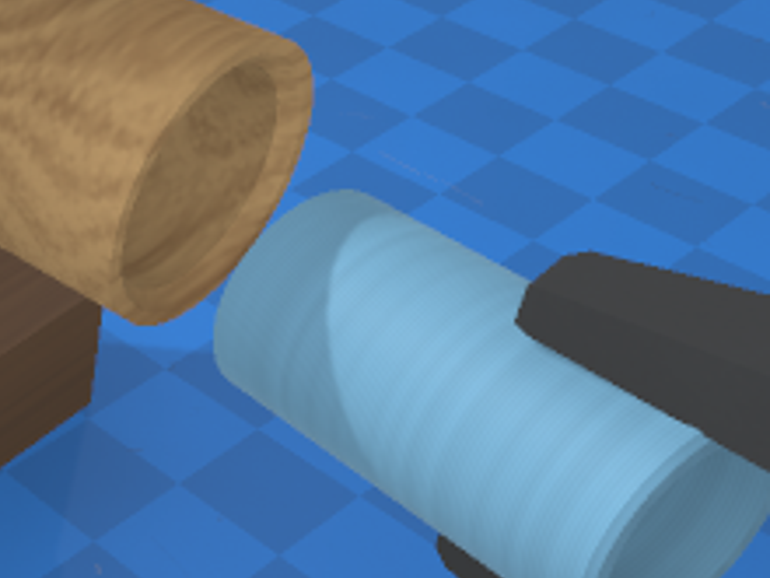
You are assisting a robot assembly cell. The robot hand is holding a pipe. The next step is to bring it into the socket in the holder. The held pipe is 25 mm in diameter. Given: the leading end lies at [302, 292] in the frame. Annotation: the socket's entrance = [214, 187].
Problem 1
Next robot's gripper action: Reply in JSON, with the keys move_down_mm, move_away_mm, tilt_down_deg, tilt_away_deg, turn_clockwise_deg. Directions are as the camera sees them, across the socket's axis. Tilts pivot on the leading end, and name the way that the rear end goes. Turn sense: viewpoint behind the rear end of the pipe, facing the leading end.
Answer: {"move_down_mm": -5.9, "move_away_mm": -5.3, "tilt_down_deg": -4, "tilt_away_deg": 13, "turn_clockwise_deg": 0}

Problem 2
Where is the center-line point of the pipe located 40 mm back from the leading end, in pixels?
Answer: [634, 500]

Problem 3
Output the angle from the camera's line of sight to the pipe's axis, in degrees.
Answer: 57°

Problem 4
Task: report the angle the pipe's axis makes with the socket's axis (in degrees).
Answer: 14°

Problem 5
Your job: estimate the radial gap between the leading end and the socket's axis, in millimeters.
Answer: 7.9 mm
